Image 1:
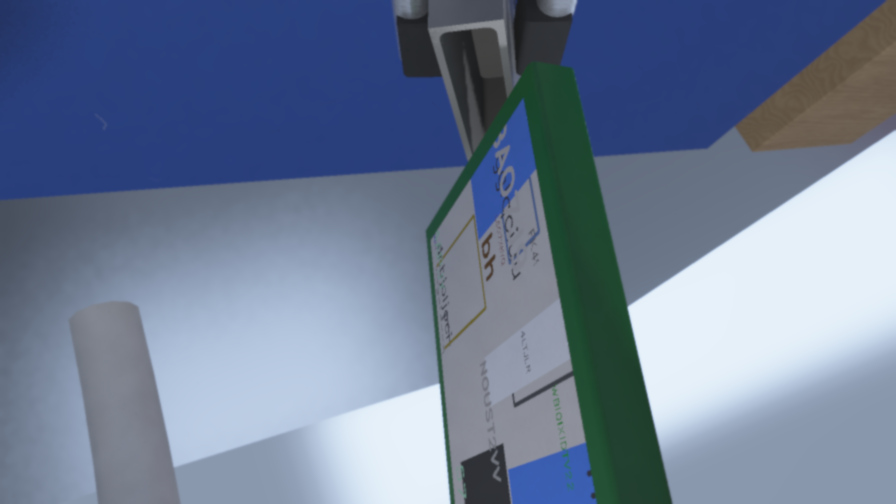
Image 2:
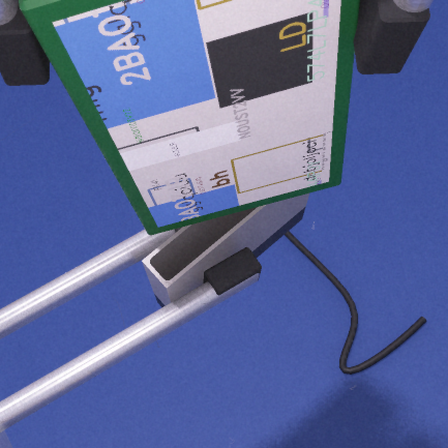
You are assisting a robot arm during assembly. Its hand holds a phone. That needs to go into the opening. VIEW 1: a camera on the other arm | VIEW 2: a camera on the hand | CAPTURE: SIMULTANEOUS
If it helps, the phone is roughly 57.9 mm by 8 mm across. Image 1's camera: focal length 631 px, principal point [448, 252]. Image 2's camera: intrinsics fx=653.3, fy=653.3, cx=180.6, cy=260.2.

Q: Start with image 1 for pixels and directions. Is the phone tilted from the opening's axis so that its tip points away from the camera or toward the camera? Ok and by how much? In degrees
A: Away, 4°
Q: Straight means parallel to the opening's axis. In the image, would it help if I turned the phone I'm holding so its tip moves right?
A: Yes
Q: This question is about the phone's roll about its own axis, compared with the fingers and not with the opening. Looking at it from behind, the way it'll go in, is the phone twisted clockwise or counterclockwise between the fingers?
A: counterclockwise
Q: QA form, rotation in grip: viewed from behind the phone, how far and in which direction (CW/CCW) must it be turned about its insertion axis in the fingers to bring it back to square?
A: 10° CW
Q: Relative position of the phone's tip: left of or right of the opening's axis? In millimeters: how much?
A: Left, 0.8 mm
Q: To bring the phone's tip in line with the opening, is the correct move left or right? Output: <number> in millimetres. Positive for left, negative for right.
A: -0.8
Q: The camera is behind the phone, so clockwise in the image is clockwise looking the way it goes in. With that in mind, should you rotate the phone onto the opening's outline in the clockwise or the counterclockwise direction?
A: Rotate it in the counterclockwise direction.
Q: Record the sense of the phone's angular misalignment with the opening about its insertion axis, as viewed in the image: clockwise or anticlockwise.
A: clockwise
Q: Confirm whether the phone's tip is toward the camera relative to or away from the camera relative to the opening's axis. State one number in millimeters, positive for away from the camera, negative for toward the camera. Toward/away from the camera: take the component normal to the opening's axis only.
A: 2.5
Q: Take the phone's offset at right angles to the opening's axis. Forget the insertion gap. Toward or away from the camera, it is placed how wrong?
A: Too far away from the camera
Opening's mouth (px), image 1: [488, 131]
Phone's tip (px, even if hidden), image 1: [485, 161]
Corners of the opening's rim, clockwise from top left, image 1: [437, 33], [496, 26], [522, 195], [484, 198]
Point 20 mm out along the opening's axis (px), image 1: [491, 226]
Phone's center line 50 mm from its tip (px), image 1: [522, 422]
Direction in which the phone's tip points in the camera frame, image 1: [-0.09, -0.90, 0.42]
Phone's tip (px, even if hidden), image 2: [240, 200]
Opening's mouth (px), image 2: [232, 209]
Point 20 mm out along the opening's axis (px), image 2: [232, 180]
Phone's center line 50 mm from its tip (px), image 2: [220, 101]
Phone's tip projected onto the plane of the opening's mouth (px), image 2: [240, 207]
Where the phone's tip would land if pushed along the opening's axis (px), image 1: [484, 138]
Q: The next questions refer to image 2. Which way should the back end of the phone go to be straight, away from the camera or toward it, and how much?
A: Toward the camera, 2 degrees.
